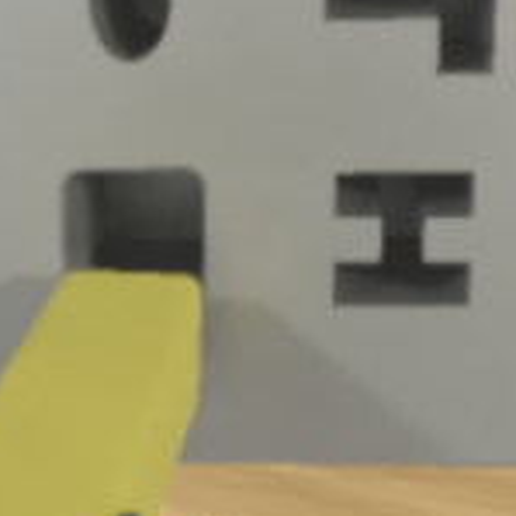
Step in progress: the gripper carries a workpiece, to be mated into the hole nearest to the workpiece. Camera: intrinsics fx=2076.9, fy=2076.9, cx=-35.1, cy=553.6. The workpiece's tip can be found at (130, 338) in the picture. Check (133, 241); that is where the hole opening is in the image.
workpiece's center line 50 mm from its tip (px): (51, 507)
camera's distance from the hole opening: 22.5 cm
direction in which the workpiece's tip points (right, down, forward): [0.20, -0.37, 0.91]

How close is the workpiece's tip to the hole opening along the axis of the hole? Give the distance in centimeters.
Hard to tell from nearly end-on: probably 0.00 to 1.50 cm. A look from the side would settle it.
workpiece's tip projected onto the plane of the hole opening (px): (139, 319)

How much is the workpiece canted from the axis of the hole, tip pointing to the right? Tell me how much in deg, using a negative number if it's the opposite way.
2

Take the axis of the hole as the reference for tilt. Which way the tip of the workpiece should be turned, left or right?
It should be turned to the left.

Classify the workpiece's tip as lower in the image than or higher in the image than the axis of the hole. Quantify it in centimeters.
lower, 0.84 cm

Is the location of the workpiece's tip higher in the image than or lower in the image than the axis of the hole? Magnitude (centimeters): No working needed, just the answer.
lower, 0.84 cm

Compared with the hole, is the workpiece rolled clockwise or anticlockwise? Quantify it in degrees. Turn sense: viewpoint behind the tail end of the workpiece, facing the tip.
clockwise, 2°

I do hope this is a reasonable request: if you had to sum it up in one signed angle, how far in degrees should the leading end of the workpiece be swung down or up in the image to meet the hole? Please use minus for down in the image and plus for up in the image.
-3°

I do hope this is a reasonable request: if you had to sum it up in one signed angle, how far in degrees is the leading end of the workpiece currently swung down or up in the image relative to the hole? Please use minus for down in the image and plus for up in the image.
+3°
